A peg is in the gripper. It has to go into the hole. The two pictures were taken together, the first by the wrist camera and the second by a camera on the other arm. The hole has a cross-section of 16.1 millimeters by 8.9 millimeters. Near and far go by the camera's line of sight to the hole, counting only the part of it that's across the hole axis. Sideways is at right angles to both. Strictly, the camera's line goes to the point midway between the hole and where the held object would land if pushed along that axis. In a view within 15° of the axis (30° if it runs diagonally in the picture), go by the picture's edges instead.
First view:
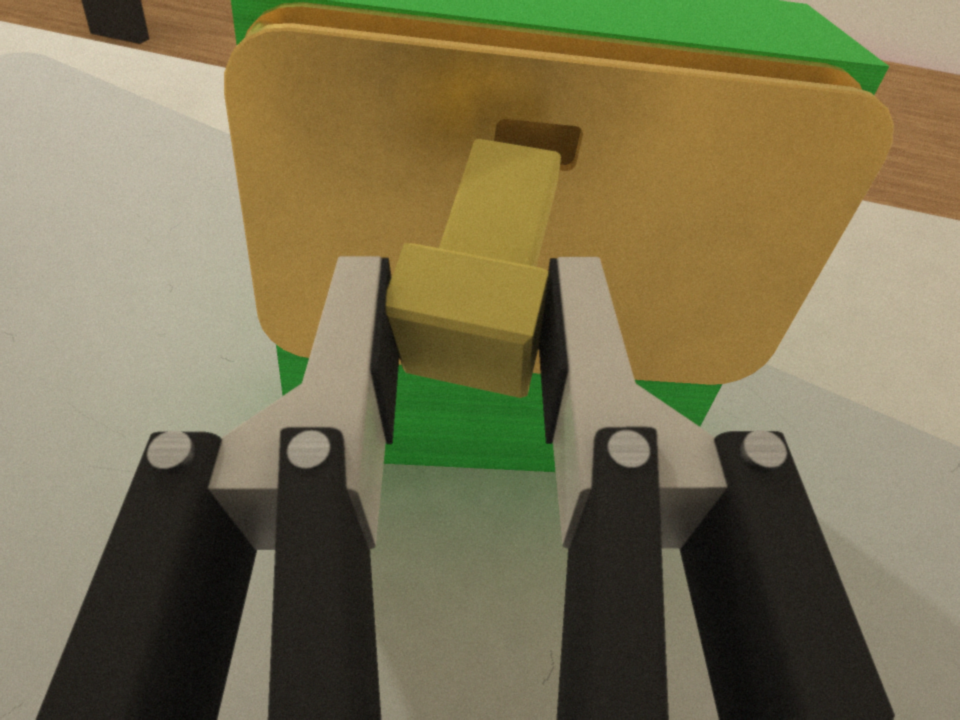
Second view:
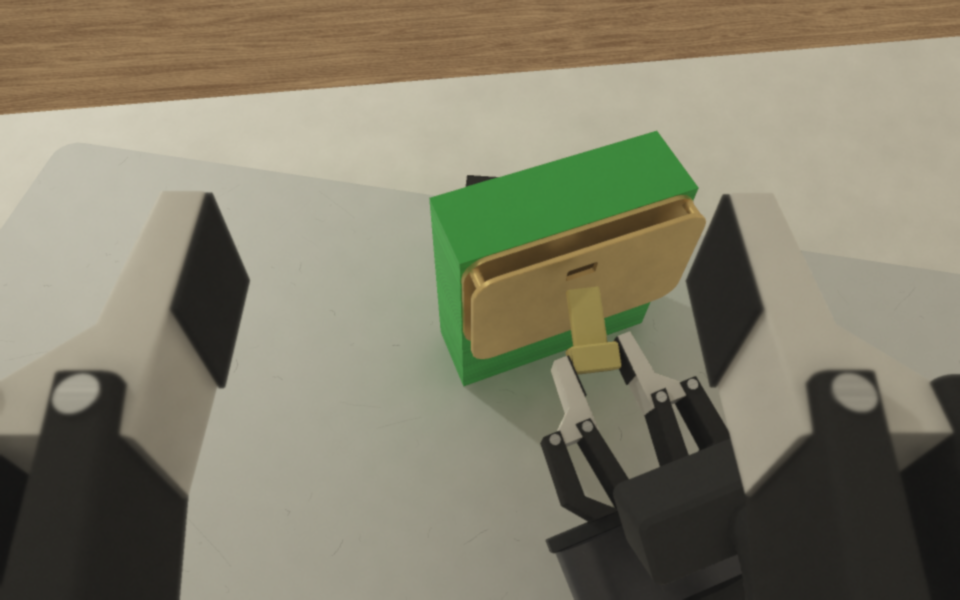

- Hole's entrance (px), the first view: (536,145)
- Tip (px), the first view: (516,161)
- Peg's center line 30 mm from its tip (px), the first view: (473,309)
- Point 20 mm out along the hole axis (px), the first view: (547,200)
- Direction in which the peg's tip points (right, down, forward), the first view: [0.24, -0.88, 0.41]
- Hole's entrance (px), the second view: (581,271)
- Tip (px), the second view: (582,289)
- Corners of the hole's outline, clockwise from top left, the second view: (567,271), (598,261), (595,271), (565,281)
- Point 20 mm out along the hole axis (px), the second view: (600,305)
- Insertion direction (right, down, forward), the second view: [-0.37, -0.79, 0.48]
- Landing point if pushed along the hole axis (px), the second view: (573,272)
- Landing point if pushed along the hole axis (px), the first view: (513,135)
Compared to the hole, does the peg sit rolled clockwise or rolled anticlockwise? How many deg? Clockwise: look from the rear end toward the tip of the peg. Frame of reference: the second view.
Anticlockwise, 6 deg
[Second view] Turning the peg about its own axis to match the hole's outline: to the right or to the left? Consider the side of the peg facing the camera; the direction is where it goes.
Right
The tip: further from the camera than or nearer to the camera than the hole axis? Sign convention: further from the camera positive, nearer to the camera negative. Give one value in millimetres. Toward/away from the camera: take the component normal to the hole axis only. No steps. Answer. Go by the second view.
-3.1
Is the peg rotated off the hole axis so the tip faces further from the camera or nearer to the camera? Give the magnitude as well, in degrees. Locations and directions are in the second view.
Nearer, 17 deg
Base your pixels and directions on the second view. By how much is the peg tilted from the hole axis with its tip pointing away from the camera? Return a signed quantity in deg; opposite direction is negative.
-17
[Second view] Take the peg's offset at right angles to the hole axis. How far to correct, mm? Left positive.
-3.8 mm
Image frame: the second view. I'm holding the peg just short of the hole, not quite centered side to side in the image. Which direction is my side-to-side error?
Leftward.
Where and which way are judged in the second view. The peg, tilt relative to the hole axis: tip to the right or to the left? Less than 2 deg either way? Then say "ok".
Right
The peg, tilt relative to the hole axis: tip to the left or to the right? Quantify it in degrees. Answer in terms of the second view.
Right, 21 deg
